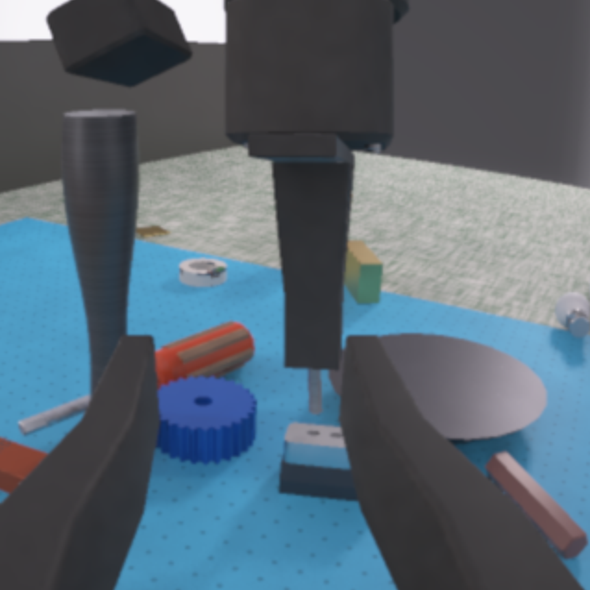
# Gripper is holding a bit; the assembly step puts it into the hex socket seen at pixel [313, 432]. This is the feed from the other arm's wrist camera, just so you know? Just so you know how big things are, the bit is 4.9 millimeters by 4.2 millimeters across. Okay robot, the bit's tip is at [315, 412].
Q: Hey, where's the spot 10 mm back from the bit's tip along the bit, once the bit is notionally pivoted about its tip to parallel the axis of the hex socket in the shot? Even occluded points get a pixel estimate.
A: [318, 386]

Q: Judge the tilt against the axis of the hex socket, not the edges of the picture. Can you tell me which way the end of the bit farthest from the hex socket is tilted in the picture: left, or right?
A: Left

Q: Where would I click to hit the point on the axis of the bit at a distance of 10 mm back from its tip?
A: [314, 386]

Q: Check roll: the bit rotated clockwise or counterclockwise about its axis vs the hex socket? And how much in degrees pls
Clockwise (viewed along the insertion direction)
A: Hard to tell from this view: probably between 35 deg clockwise and 30 deg counterclockwise. I'd look again from closer, or from another side.

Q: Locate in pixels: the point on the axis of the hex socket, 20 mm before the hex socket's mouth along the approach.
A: [317, 381]

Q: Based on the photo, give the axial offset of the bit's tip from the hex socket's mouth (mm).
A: 7

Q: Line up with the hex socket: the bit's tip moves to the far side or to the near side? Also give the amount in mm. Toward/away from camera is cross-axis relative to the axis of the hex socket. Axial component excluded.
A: 3 mm to the near side

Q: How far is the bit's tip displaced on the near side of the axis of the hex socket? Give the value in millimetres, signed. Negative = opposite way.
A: -3

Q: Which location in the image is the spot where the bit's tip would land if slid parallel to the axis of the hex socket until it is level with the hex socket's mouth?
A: [314, 430]

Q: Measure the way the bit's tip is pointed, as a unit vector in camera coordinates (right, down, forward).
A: [0.05, 0.98, 0.17]
